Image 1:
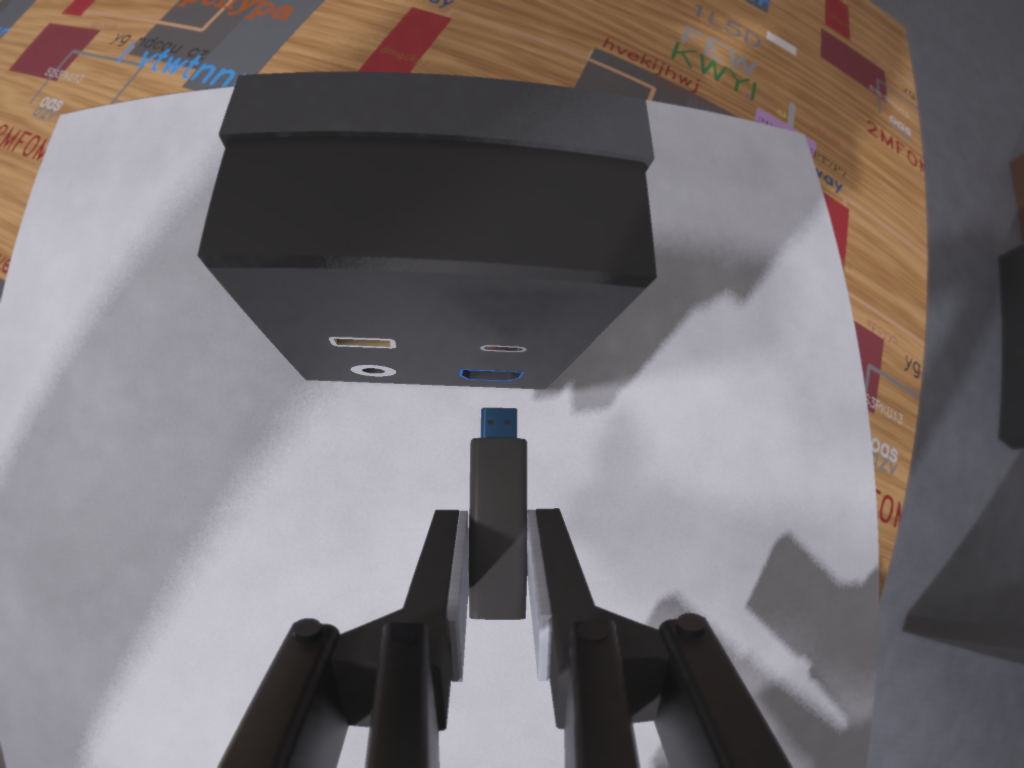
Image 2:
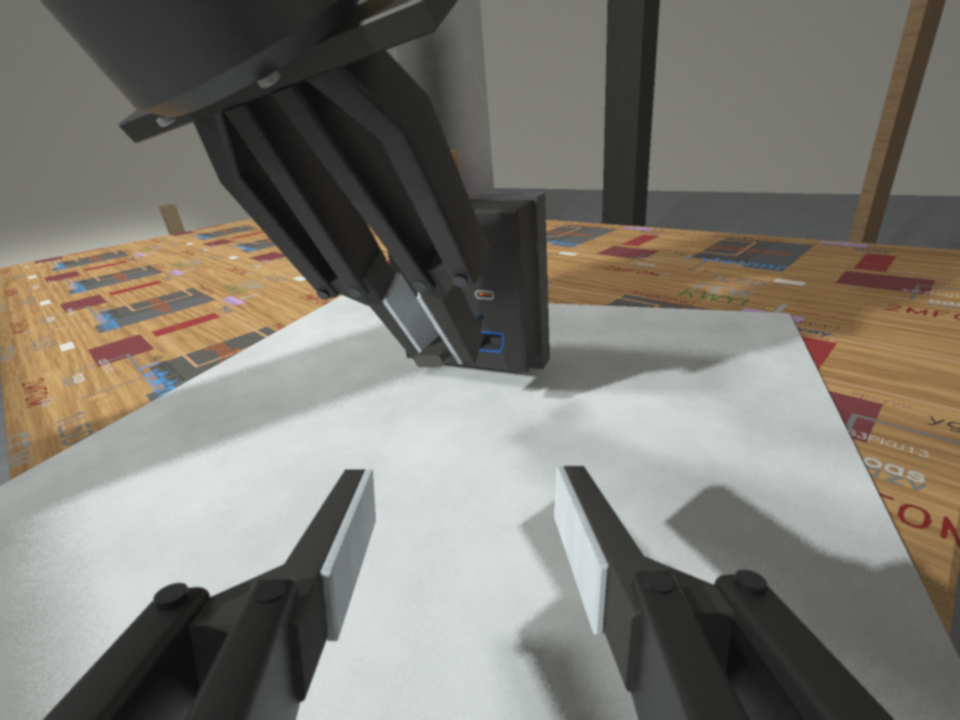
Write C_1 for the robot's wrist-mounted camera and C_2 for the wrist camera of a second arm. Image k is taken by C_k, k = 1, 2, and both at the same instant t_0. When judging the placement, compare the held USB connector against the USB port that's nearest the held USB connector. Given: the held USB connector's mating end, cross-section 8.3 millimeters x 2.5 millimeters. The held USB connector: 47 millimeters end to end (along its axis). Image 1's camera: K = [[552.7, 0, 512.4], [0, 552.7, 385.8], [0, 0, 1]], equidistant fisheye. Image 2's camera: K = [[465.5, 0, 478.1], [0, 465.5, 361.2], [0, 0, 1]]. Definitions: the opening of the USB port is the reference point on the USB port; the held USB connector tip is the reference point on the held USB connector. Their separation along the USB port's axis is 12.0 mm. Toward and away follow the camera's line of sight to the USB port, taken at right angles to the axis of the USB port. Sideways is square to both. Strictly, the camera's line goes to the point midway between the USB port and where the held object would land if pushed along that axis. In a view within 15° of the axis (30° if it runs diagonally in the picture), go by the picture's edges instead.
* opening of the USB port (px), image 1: (503, 348)
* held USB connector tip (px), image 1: (499, 408)
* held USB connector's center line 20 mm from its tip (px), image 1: (498, 497)
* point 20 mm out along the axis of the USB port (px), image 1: (502, 439)
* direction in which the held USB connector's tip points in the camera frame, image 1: [0.01, -0.98, 0.22]
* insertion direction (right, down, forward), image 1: [0.01, -0.98, 0.22]
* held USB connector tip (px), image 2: (476, 317)
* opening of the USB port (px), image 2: (484, 294)
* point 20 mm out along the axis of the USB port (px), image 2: (467, 309)
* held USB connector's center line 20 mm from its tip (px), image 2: (457, 334)
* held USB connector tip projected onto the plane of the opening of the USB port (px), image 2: (486, 308)
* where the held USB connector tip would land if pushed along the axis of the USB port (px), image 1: (499, 356)
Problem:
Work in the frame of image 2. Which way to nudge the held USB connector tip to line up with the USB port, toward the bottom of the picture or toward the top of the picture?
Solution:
up
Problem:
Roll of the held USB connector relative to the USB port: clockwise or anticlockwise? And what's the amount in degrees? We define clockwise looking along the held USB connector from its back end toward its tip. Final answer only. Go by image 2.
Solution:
anticlockwise, 7.1°
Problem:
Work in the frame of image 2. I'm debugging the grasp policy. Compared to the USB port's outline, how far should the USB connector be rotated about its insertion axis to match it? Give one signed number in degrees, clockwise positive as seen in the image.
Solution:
7.1°
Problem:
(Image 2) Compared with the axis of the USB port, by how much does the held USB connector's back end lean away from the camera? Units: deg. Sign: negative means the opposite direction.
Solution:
0.0
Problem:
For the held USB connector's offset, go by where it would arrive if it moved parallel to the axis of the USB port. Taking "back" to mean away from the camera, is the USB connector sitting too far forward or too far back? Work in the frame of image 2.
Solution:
too far back
